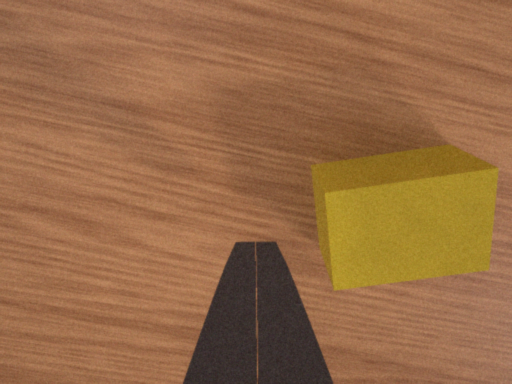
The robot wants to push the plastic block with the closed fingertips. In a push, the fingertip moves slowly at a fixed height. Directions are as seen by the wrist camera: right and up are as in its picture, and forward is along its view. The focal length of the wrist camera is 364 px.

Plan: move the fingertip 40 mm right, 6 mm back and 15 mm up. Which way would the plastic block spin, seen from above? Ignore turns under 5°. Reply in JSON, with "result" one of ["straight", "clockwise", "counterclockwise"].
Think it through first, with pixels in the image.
The push goes from [255, 247] to [375, 206].
In the image, it goes mostly right.
The center of mass is at [394, 214]. Projected to the push's height, it's at [403, 225].
The push's line passes above the center of mass.
Pushing right, above the center of mass, turns it clockwise.
Answer: {"result": "clockwise"}

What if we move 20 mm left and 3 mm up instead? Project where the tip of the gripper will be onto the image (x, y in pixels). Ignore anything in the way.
[198, 238]
